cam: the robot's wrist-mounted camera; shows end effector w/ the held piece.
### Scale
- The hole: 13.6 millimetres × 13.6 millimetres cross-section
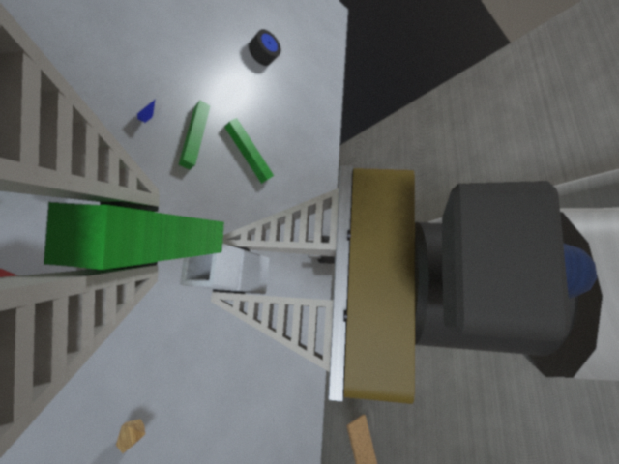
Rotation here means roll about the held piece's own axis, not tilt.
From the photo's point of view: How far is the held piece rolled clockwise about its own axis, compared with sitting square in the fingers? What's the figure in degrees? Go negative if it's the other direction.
3
